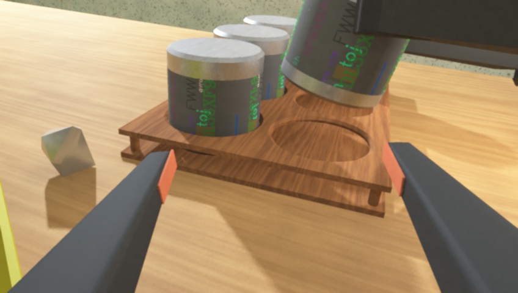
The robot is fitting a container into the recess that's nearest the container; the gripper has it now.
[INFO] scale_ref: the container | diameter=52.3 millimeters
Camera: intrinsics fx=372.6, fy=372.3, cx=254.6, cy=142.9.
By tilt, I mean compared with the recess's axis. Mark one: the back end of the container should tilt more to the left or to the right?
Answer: left
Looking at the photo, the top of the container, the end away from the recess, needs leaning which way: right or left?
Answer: left
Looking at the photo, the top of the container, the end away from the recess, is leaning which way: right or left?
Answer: right
